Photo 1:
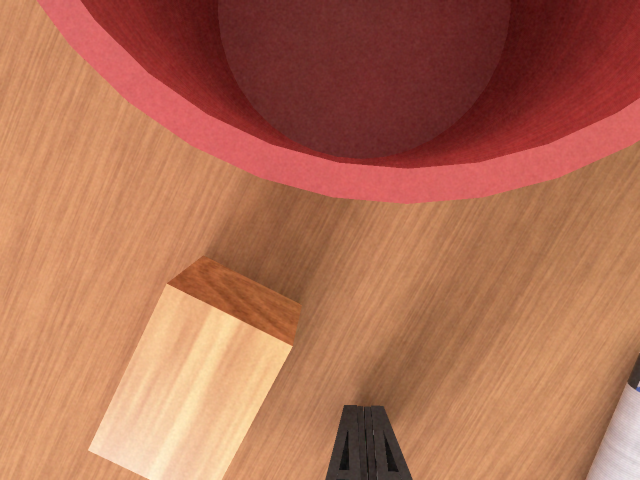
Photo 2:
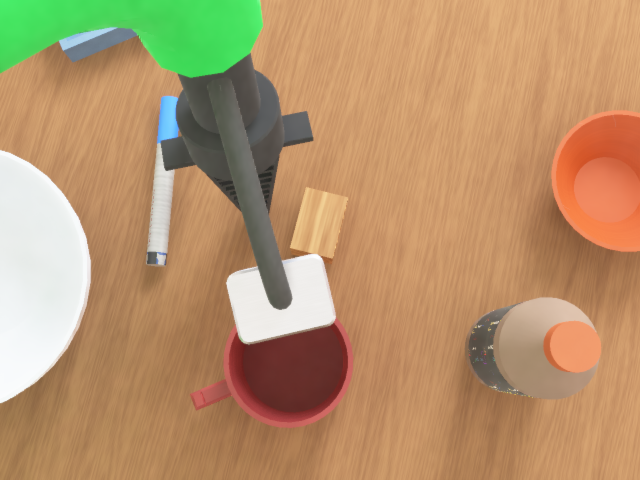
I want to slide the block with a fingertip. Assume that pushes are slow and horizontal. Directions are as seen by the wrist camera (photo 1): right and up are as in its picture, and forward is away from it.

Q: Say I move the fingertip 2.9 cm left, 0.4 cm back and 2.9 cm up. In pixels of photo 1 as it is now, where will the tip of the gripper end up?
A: (266, 334)

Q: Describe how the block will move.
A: It slides, and turns counterclockwise by about 25° (seen from above).
